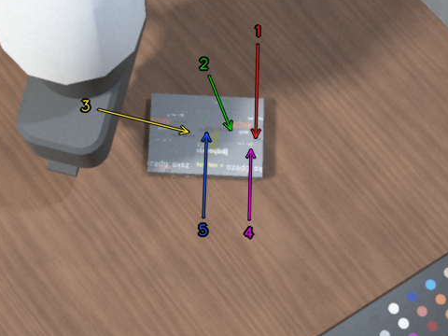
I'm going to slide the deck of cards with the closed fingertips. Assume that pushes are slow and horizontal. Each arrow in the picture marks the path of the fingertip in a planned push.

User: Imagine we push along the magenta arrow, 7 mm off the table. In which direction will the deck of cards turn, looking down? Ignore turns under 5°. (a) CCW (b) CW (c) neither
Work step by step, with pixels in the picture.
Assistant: The push goes from (249, 219) to (250, 149).
In the picture, it goes mostly up.
The center of mass is at (205, 137).
The push's line passes right of the center of mass.
Pushing up, right of the center of mass, turns it counterclockwise.
Answer: a
